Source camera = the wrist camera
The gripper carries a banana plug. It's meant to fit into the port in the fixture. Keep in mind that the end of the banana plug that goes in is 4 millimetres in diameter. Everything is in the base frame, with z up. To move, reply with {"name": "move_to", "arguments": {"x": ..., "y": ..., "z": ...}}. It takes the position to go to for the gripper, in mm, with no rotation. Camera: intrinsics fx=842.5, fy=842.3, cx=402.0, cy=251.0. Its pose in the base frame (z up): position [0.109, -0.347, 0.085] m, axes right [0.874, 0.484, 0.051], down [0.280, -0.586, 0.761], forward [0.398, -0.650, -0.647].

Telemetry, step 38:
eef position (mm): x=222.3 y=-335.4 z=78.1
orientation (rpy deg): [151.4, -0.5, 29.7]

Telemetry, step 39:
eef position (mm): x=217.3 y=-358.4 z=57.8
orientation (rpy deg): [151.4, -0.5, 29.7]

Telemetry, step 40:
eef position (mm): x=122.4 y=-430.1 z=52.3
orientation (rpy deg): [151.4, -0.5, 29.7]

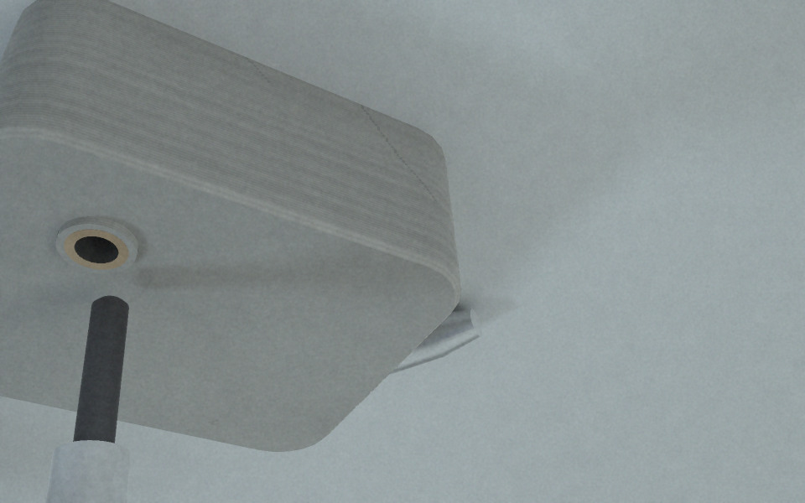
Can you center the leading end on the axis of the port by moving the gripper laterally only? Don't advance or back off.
{"name": "move_to", "arguments": {"x": 119.0, "y": -424.3, "z": 52.3}}
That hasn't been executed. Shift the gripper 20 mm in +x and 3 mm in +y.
{"name": "move_to", "arguments": {"x": 142.4, "y": -427.1, "z": 52.3}}
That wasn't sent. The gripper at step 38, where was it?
x=222.3 y=-335.4 z=78.1
